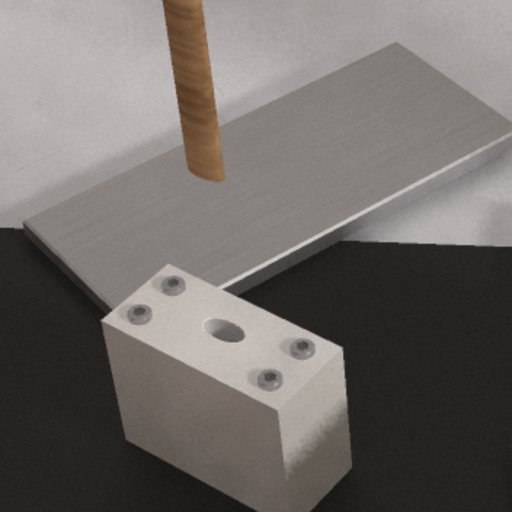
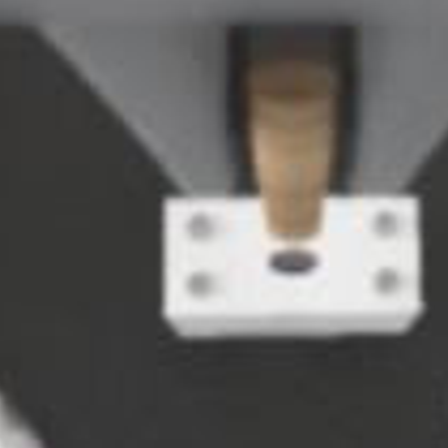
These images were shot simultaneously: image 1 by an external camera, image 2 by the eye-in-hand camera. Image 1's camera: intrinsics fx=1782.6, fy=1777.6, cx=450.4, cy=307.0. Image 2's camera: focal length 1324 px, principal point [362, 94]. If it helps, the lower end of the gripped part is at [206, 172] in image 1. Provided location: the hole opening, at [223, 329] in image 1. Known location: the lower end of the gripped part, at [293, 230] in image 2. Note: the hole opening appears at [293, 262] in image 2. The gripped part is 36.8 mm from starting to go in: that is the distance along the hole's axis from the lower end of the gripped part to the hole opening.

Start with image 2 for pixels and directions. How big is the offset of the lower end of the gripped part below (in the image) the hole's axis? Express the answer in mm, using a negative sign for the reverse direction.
+1.2
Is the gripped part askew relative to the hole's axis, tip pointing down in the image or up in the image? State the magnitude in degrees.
0.0°
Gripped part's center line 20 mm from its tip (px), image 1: [192, 77]
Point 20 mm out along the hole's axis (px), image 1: [212, 249]
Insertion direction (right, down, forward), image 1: [0.02, 0.73, 0.69]
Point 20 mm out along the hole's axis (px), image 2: [293, 241]
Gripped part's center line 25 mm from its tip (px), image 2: [293, 194]
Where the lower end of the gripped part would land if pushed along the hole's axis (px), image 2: [294, 269]
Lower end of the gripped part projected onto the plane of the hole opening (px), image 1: [227, 326]
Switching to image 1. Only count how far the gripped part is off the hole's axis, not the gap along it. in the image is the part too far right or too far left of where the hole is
too far right
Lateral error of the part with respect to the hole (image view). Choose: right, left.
Right
